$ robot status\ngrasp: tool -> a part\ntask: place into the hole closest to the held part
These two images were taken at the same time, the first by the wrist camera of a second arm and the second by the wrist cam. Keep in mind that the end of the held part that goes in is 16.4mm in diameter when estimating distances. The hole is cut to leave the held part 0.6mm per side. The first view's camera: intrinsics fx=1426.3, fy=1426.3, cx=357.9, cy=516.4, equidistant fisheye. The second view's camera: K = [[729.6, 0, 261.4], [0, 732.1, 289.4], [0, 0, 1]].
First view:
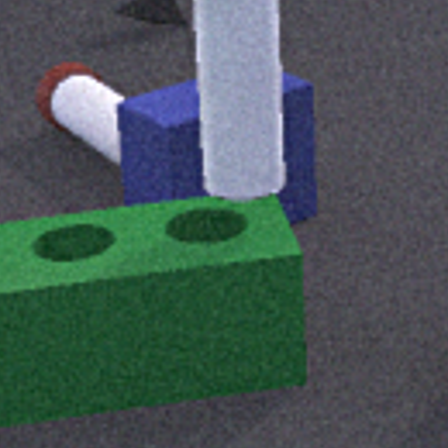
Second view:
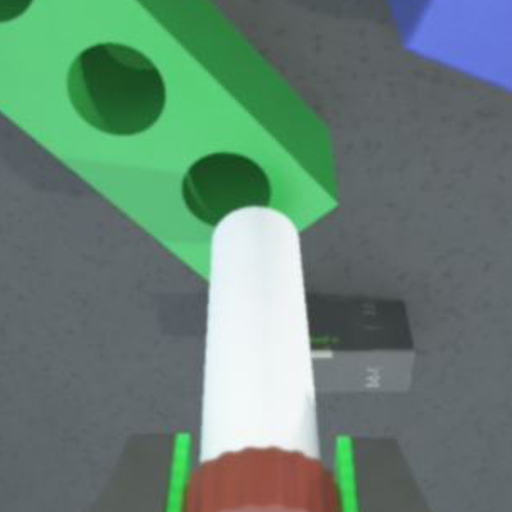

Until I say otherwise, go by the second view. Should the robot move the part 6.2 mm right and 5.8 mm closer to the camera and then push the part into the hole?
Not yet. That move goes the wrong way. Move the part 6.2 mm left and 5.8 mm closer to the camera. Then guide it straight in.
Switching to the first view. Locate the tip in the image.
(244, 187)
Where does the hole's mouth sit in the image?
(206, 225)
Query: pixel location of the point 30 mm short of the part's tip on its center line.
(238, 49)
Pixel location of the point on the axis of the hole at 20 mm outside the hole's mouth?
(200, 136)
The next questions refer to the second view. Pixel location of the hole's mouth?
(226, 191)
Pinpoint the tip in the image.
(255, 240)
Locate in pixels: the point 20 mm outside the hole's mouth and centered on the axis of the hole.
(220, 254)
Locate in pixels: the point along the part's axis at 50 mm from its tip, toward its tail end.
(260, 447)
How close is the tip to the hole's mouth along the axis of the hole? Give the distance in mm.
7.5 mm
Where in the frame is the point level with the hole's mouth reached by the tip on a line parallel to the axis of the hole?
(256, 218)
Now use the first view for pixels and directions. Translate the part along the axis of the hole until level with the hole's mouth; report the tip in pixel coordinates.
(246, 220)
